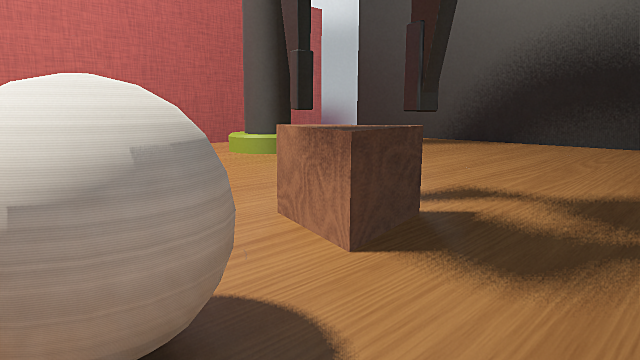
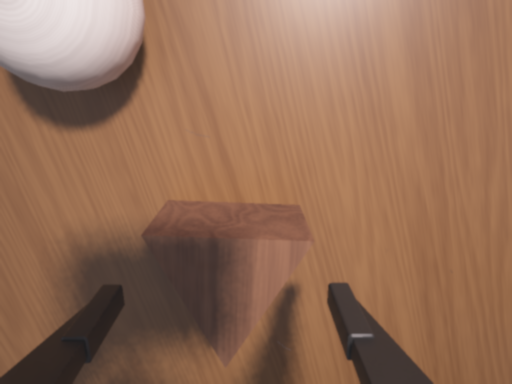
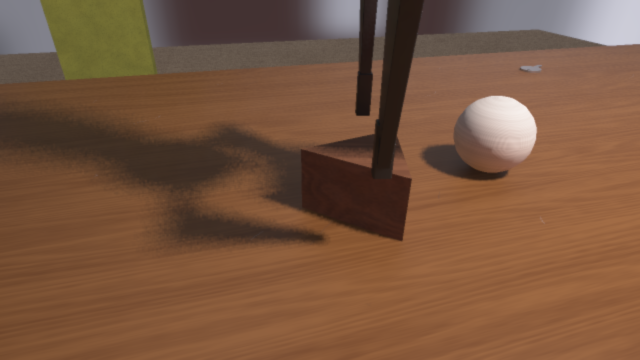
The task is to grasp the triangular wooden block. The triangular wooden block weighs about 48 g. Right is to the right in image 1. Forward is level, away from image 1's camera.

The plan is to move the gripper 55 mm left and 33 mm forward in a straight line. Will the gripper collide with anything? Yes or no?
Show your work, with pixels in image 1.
Path of the gripper's tip: [349, 110] to [232, 109]
Height above the table: 48 mm to 48 mm
Nothing is in the way.
Answer: No
